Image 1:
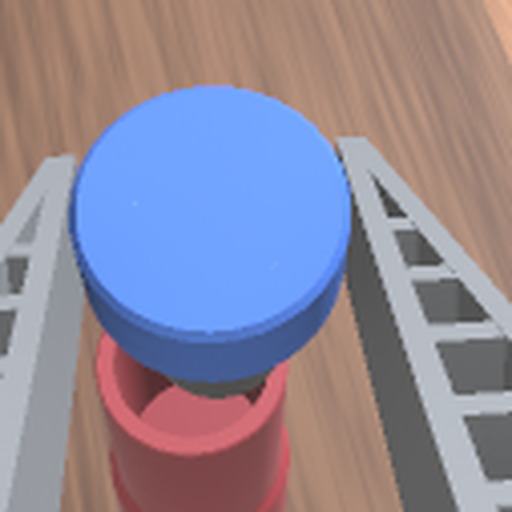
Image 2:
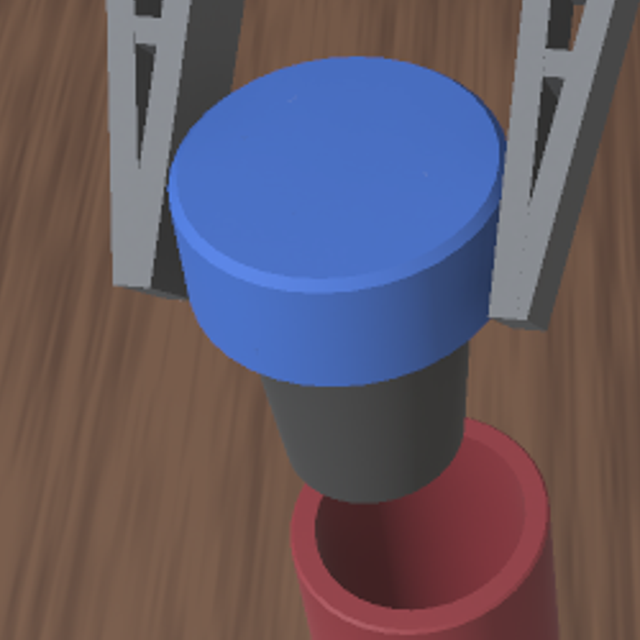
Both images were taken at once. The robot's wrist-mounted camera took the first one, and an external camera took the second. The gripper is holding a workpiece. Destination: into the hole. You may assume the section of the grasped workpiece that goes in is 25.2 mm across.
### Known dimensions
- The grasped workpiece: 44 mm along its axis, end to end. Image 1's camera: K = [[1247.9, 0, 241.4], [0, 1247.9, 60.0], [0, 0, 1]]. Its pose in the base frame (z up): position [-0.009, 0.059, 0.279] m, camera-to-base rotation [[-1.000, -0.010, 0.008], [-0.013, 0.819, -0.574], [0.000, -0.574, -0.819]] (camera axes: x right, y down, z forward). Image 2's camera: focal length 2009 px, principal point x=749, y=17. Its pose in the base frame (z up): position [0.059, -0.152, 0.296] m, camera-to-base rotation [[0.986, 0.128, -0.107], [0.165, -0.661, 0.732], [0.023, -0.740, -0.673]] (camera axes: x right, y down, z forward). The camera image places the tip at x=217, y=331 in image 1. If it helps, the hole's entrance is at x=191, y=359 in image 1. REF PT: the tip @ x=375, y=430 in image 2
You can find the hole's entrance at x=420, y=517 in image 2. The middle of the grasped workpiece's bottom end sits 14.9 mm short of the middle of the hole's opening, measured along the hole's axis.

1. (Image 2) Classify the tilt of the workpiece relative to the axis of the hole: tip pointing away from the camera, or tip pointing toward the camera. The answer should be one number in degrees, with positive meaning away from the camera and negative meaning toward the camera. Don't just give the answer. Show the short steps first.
If it were straight, the workpiece would be seen about 37° from end-on
It's seen about 39° from end-on
Its tail end leans 39 - 37 = 2° away from the camera, so its tip points toward the camera
Final answer: -2

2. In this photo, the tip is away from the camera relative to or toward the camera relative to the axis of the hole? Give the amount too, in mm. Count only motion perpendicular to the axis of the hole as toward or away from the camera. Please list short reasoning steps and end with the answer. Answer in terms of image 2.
Image 2: tip at x=375, y=430, hole at x=420, y=517
Image 1: tip at x=217, y=331, hole at x=191, y=359
Let g be the gap along the axis, d the offset away from image 2's camera, and s the offset to the right in image 2
s ≈ -3.7 mm
In image 2 it looks 10.9 mm out along the axis: 0.57 g + 0.82 d + 0.01 s = 10.9
In image 1 it looks 3.8 mm out along the axis: 0.37 g - 0.89 d - 0.28 s = 3.8
Solving: g = 14.8 mm, d = 3.0 mm
Final answer: away, 3.0 mm

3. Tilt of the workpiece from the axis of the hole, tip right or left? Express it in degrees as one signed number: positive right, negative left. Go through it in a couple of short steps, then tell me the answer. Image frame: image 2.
Tip at x=375, y=430
30 mm back along its center line: x=352, y=256
If it were straight, that would be at x=347, y=264
The difference has a component of 6.4 px right
At about 9.38 px/mm, that's 6.4 / 9.38 = 0.7 mm
Its tail end leans asin(0.7 / 30) = 1° that way, so its tip points left
Final answer: -1
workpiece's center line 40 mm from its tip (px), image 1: x=210, y=218
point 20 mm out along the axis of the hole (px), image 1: x=187, y=309
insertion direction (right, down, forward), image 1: [0.00, 0.57, 0.82]
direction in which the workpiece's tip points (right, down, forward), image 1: [0.01, 0.54, 0.84]
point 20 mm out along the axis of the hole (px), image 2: x=405, y=418
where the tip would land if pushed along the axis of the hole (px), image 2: x=387, y=502
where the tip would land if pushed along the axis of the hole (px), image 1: x=219, y=367

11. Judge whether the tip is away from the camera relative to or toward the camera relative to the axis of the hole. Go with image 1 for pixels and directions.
toward
